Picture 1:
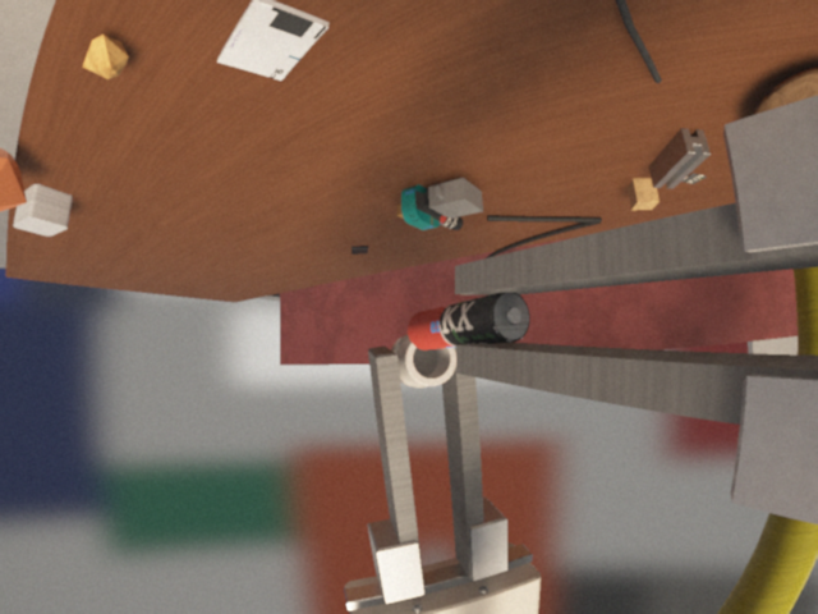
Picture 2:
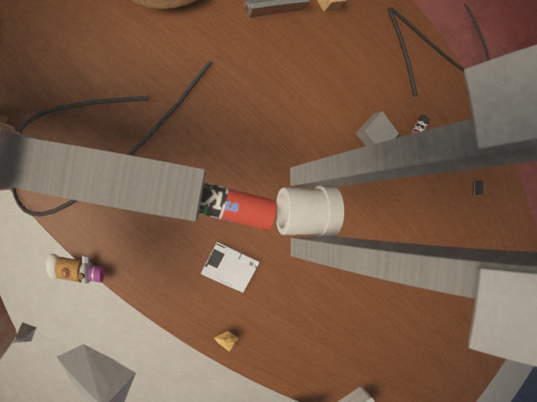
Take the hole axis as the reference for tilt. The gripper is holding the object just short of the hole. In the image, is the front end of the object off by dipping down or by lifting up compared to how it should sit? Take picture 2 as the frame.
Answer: down
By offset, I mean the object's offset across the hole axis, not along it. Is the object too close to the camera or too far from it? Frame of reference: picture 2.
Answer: Too far
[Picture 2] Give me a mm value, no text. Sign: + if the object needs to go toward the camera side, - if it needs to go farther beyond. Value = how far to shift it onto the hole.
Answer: 11.0
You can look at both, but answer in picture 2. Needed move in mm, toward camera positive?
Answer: 11.0 mm
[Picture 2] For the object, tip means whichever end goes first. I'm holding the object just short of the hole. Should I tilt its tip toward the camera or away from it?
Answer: Toward the camera.
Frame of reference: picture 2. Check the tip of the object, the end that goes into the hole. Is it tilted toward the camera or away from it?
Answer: Away from it
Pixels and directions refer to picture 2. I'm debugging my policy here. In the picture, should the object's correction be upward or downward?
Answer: Upward
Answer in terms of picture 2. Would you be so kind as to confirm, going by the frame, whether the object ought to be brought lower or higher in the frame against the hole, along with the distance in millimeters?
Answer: Higher, 1.9 mm
